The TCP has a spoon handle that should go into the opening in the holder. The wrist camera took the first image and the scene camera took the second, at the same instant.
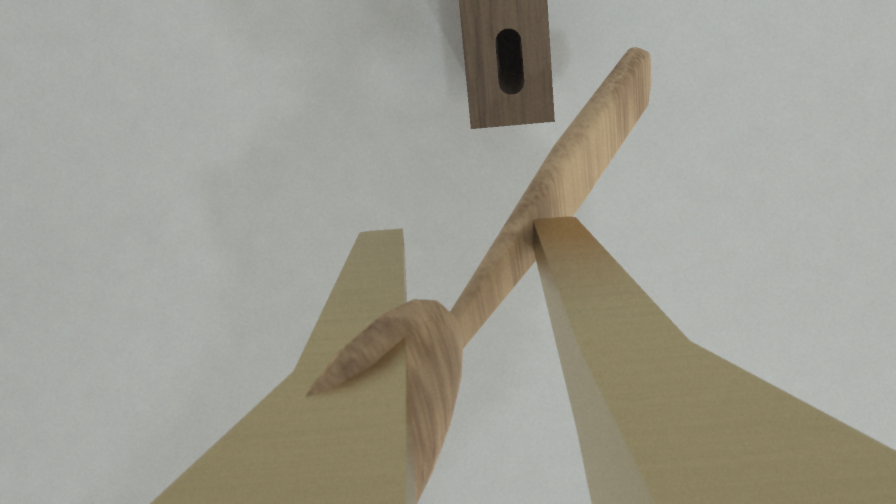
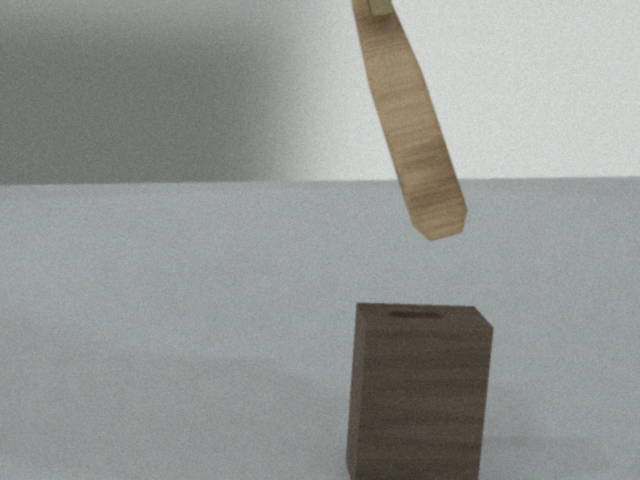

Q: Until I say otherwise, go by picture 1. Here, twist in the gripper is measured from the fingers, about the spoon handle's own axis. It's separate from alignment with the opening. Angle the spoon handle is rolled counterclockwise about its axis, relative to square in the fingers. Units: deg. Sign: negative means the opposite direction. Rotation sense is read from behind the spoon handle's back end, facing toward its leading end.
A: 7.9

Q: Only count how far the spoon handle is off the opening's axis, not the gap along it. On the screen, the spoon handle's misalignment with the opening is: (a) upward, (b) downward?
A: (a) upward

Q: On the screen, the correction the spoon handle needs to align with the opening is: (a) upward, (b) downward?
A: (b) downward

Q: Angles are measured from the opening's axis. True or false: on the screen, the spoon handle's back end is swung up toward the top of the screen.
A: False
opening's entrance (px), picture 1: (509, 61)
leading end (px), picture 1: (644, 69)
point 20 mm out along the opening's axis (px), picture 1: (510, 76)
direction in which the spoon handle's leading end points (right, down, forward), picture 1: [0.47, -0.58, 0.67]
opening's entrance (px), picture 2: (416, 314)
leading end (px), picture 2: (446, 236)
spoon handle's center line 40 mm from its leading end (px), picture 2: (389, 60)
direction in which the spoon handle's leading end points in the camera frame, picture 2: [0.27, 0.93, -0.23]
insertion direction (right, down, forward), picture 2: [-0.06, 0.98, 0.21]
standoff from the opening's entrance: 2.4 cm
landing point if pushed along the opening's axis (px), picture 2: (436, 347)
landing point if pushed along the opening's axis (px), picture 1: (626, 52)

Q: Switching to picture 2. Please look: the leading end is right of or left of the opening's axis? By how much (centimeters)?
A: right, 0.5 cm

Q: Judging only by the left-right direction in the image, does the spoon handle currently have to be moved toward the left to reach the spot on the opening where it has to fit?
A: Yes

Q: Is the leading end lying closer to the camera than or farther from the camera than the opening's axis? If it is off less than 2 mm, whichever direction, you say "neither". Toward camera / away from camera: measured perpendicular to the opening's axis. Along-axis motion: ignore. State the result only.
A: closer

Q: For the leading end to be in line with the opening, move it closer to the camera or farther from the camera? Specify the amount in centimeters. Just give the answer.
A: farther, 2.3 cm
